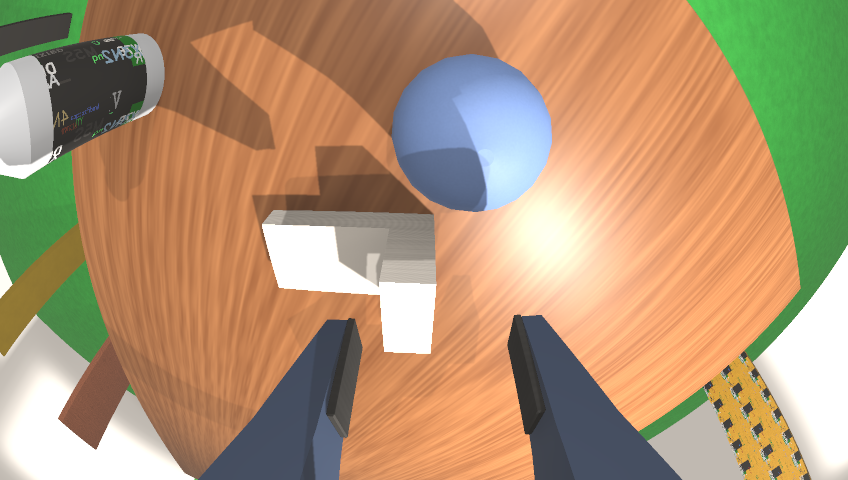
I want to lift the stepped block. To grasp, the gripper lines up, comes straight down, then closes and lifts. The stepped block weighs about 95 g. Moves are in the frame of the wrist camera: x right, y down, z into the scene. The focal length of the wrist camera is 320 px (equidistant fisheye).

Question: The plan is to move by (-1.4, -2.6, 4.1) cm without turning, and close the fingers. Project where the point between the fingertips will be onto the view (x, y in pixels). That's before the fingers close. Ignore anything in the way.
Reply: (402, 253)

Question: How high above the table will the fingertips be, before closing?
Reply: 2.9 cm

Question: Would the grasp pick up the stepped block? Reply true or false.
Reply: true

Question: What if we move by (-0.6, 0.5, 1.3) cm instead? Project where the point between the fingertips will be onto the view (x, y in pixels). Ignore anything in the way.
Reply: (418, 336)

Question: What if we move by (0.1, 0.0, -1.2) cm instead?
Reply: (440, 344)

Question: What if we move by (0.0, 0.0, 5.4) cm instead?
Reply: (431, 303)

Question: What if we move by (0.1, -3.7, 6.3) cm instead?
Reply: (433, 231)
